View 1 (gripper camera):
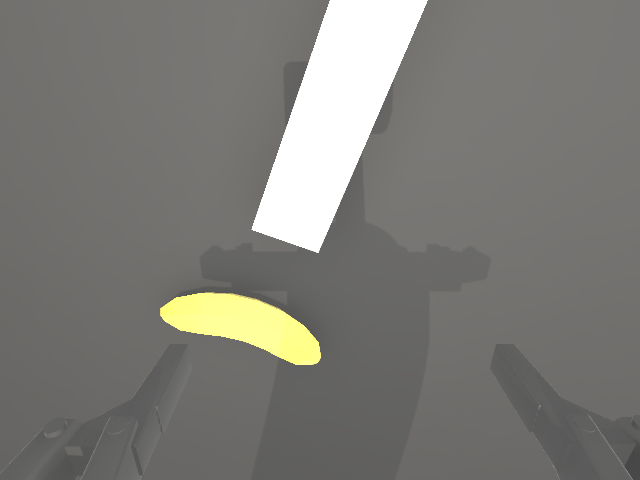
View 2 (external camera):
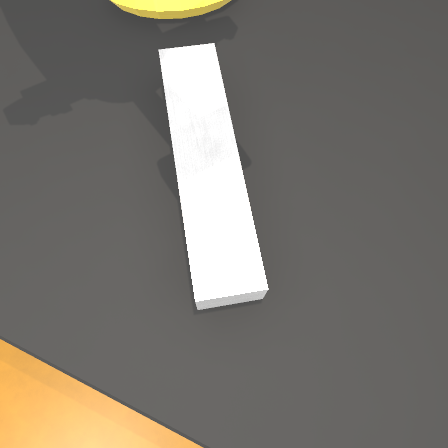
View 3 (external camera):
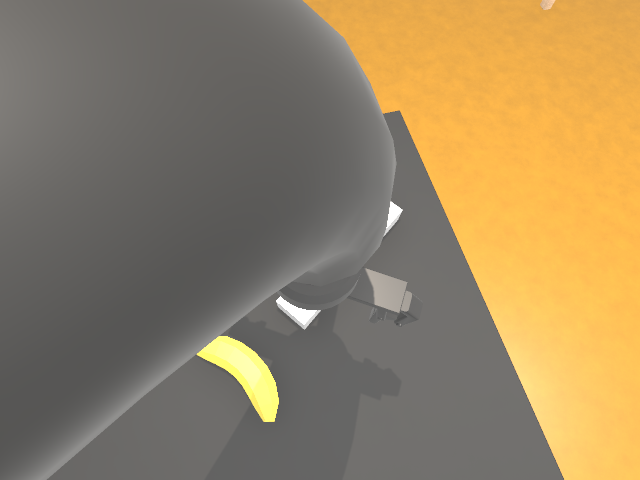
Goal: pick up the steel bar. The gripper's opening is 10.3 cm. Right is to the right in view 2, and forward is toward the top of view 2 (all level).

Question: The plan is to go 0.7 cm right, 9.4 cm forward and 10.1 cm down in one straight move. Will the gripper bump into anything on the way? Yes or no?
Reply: No
